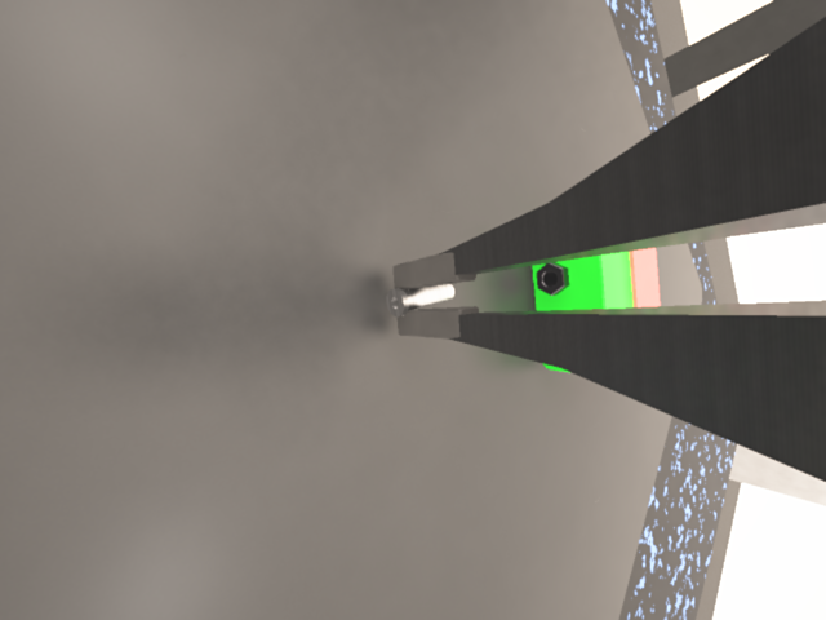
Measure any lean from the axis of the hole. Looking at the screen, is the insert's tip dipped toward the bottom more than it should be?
No
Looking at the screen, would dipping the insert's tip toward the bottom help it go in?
Yes
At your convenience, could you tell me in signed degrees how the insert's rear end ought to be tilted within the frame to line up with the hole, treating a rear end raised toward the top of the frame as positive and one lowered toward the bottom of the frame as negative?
+4°
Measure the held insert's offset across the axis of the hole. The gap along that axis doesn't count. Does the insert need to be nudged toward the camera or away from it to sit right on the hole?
Toward it
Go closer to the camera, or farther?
Closer.
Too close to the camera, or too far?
Too far.
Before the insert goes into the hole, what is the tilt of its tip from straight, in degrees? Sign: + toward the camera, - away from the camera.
-4°
